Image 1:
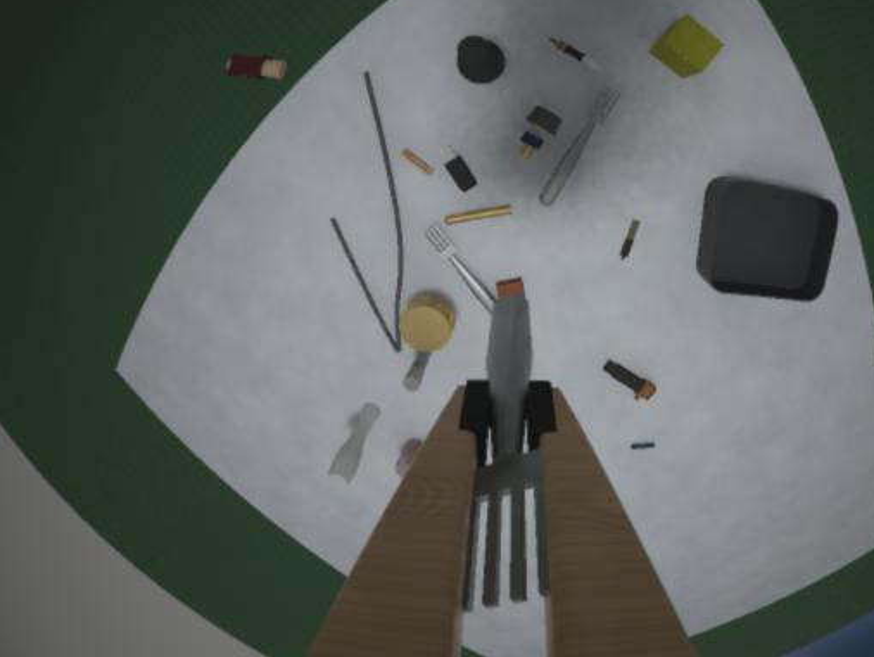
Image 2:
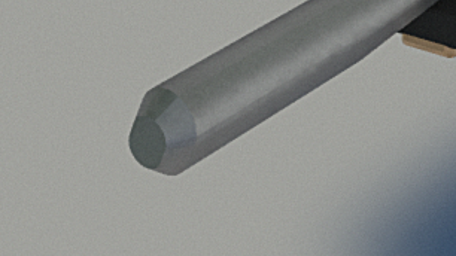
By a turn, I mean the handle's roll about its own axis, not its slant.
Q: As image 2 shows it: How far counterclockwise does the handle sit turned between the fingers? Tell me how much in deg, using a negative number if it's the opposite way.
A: -24.4
